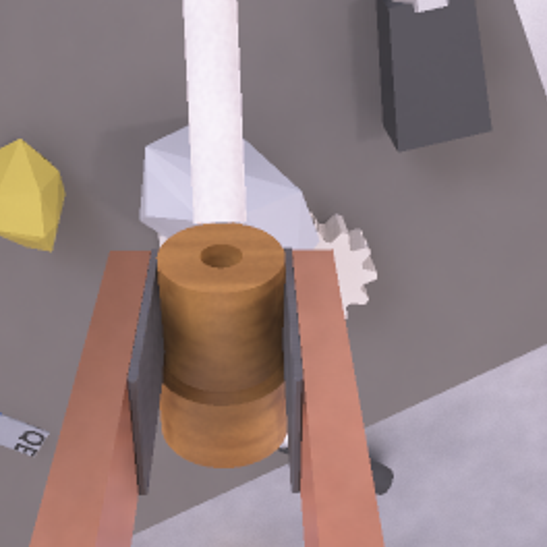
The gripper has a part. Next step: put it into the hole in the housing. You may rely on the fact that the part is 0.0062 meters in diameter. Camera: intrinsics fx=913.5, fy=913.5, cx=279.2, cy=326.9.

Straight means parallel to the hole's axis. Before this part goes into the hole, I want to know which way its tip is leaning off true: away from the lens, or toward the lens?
Toward the lens
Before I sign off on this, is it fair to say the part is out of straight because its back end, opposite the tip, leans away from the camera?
Yes
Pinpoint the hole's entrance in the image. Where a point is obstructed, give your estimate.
[221, 255]
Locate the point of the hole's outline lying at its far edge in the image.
[220, 244]
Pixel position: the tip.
[220, 222]
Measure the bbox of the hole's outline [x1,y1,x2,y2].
[199, 244, 242, 267]
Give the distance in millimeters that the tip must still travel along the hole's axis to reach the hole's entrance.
20.3 mm
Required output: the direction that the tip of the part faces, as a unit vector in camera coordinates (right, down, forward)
[0.04, 1.00, 0.08]
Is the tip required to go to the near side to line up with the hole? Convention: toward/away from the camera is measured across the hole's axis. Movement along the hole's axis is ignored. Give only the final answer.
no
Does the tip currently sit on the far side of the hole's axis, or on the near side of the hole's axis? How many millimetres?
near side, 23.9 mm
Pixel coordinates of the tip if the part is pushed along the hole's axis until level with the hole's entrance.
[223, 356]
